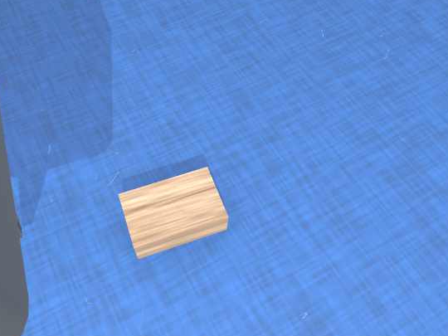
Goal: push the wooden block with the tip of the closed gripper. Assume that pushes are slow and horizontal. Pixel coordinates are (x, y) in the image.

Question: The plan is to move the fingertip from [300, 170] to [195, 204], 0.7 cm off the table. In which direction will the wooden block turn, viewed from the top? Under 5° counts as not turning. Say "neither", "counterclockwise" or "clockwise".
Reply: neither
